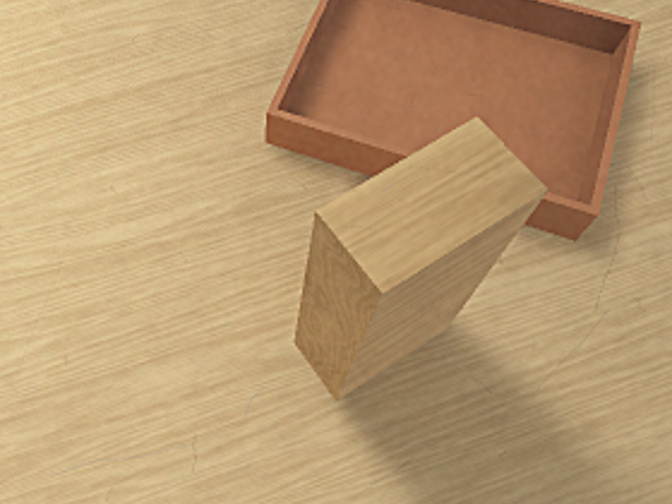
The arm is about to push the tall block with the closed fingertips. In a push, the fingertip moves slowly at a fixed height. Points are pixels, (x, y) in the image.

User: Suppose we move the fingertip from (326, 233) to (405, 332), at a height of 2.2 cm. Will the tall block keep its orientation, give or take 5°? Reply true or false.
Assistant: false
